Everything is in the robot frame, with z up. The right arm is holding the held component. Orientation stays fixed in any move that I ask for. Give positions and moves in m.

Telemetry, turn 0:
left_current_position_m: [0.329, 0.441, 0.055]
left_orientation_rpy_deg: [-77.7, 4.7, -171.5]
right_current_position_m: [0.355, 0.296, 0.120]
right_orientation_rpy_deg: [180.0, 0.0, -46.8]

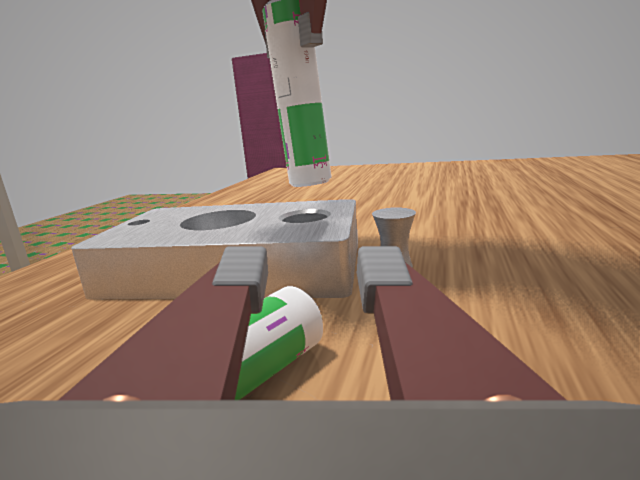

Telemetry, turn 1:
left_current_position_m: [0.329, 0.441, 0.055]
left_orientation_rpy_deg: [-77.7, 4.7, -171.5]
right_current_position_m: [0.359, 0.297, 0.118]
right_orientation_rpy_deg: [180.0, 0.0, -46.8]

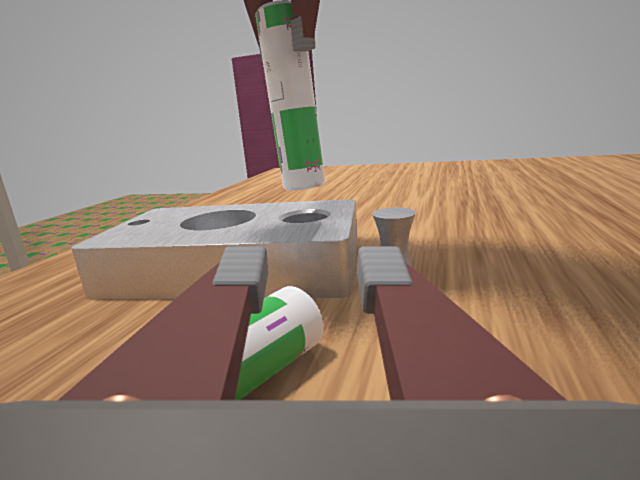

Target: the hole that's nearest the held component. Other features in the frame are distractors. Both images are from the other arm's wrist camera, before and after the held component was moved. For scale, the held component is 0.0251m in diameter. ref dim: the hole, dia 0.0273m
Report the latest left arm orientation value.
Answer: [-77.7, 4.7, -171.5]

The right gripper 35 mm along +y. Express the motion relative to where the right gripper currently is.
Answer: [0.000, 0.035, 0.000]
